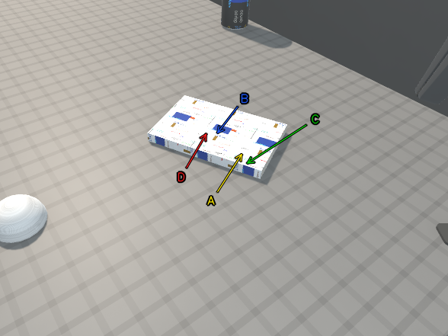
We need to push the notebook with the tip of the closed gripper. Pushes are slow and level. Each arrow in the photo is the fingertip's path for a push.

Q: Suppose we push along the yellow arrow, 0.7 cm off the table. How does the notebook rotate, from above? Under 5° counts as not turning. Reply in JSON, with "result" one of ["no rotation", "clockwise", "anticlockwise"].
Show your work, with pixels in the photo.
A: The push goes from [217, 191] to [241, 154].
In the photo, it goes mostly up.
The center of mass is at [218, 132].
The push's line passes right of the center of mass.
Pushing up, right of the center of mass, turns it counterclockwise.
Answer: {"result": "anticlockwise"}
